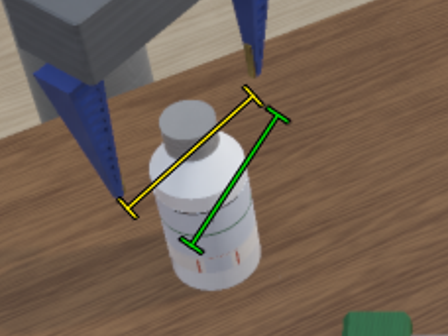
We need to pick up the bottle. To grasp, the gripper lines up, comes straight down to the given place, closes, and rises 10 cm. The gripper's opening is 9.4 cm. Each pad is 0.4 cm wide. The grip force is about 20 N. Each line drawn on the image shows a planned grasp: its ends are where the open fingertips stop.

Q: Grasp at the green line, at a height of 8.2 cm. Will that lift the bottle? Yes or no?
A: No
